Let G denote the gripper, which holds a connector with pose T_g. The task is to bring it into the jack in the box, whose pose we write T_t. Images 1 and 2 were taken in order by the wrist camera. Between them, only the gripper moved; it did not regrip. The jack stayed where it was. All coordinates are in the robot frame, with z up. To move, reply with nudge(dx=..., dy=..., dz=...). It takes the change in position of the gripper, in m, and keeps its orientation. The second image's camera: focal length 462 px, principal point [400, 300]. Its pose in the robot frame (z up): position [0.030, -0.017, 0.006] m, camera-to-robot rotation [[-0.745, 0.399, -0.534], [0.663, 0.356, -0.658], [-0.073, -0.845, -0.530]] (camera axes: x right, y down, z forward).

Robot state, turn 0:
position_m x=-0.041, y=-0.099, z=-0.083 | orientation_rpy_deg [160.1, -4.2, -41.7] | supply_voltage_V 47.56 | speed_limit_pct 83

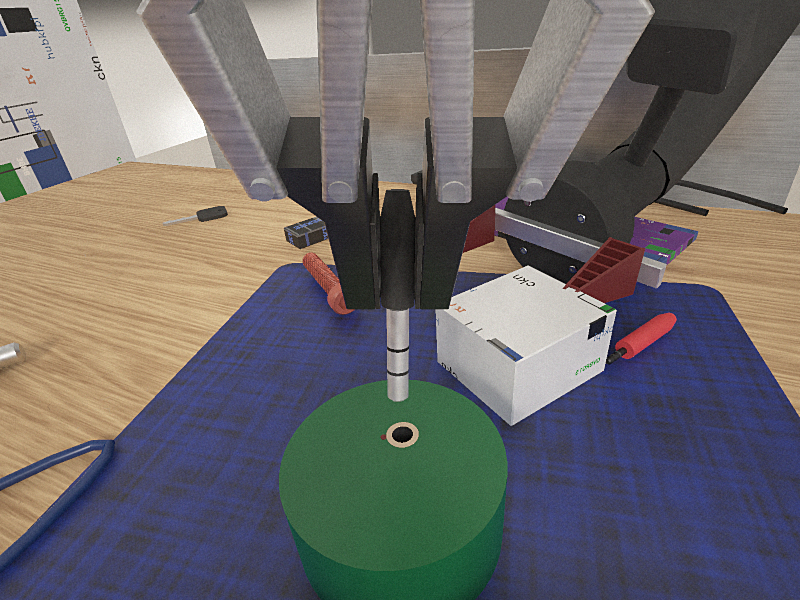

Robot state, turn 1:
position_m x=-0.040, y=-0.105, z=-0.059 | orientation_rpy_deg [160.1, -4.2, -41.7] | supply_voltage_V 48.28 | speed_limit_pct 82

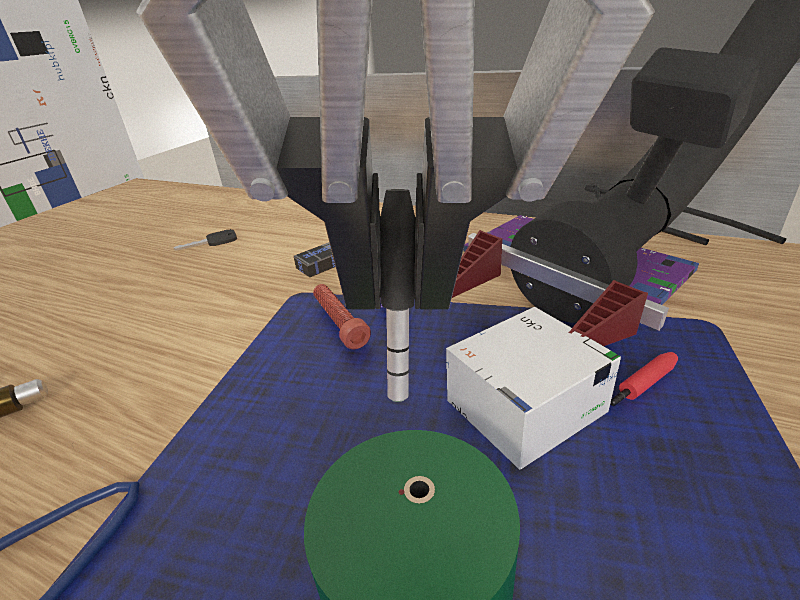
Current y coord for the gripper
-0.105
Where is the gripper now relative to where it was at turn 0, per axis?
x=0.001, y=-0.006, z=0.024
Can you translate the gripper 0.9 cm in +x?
nudge(dx=0.009, dy=0.000, dz=0.000)
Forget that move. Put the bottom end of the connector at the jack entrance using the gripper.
nudge(dx=-0.003, dy=0.003, dz=-0.044)
